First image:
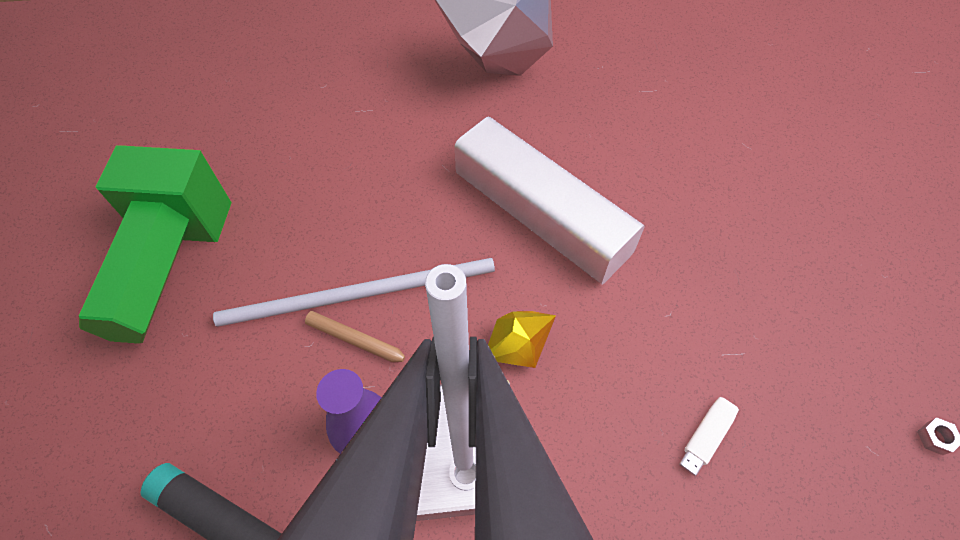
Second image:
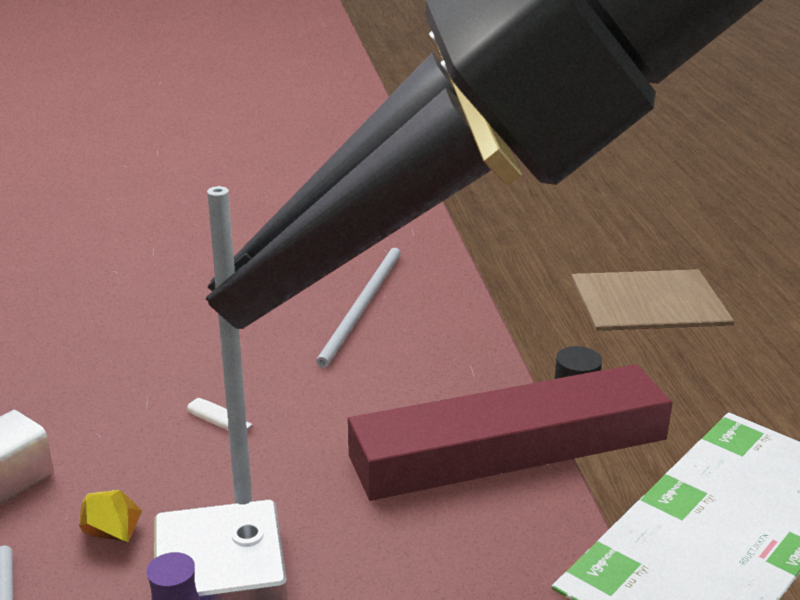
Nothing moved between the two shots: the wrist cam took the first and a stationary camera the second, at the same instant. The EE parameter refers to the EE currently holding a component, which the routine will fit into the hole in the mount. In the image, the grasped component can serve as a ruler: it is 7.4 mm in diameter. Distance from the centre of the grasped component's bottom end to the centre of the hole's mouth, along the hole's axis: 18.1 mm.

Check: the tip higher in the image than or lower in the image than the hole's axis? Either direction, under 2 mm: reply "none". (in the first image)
none
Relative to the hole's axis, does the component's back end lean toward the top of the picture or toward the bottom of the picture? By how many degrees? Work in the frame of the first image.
0°
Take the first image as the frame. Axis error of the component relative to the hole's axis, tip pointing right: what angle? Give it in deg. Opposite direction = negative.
0
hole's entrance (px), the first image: (466, 472)
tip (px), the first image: (463, 460)
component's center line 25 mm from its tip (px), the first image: (461, 443)
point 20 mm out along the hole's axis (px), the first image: (464, 460)
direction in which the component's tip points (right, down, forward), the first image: [0.00, 0.50, 0.86]
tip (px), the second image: (243, 499)
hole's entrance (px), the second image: (247, 531)
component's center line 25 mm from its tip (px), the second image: (239, 451)
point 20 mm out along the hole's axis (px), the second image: (244, 495)
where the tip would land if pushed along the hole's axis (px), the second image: (246, 532)
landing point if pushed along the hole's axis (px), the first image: (464, 470)
